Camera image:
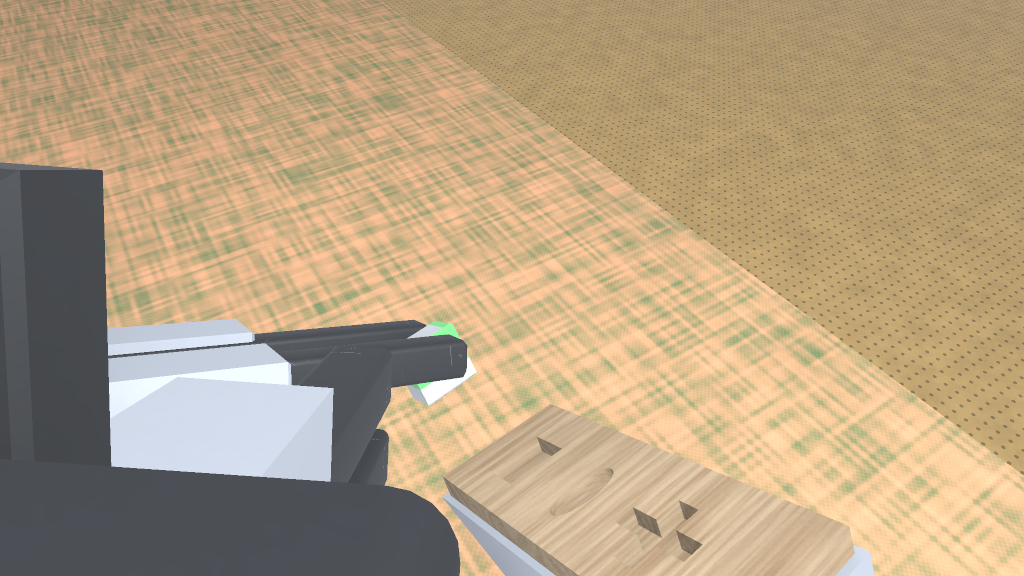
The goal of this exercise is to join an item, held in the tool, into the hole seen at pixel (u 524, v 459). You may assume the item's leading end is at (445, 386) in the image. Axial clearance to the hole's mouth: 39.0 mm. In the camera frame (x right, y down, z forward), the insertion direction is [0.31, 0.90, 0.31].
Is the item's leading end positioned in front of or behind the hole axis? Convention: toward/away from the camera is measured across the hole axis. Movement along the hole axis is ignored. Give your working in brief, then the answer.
Leading end at (445, 386), hole at (524, 459)
Gap along the axis ≈ 39.0 mm
Pushed straight in, it lands at (483, 480)
Its miss has a component of 3.5 px toward the viewer
Scale that way ≈ 1.52 px/mm
Offset = 3.5 / 1.52 = 2.3 mm
Answer: in front
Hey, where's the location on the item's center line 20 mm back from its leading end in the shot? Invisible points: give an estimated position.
(419, 336)
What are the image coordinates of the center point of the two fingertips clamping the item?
(441, 346)
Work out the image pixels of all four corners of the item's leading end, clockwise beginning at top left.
(416, 399), (459, 369), (474, 374), (430, 405)
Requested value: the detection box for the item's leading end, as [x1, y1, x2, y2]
[416, 369, 474, 405]
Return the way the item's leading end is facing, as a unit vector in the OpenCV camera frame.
[0.40, 0.87, 0.28]
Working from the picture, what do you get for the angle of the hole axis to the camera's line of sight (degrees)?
58°
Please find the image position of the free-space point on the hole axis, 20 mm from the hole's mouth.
(507, 412)
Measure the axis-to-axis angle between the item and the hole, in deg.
5°
